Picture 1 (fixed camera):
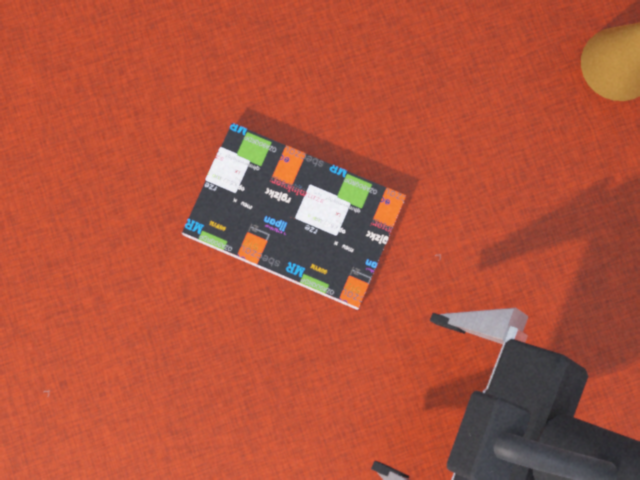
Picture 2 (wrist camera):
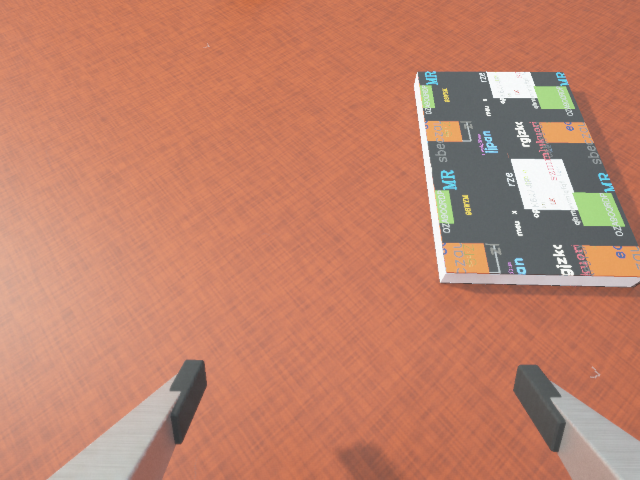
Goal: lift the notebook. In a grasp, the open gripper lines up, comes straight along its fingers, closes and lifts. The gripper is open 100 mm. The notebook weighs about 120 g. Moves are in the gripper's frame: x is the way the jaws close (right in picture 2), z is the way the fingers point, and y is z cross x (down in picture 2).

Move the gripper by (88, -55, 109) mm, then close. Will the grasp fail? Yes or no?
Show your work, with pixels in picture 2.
Open fingertips: (420, 158) and (609, 159)
Their height above the table: 11 mm
Way in: clear.
The fingers overlap it by 7 mm from their tips.
Width at the pads: 88 mm
Once gripped, the pads press on it head-on.
Weight: about 120 g
Center of mass: (509, 163)
The pads can hold that.
Answer: No

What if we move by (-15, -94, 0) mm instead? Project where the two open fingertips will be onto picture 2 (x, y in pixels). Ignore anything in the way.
(112, 59) and (516, 58)

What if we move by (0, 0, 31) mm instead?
(229, 322) and (480, 325)
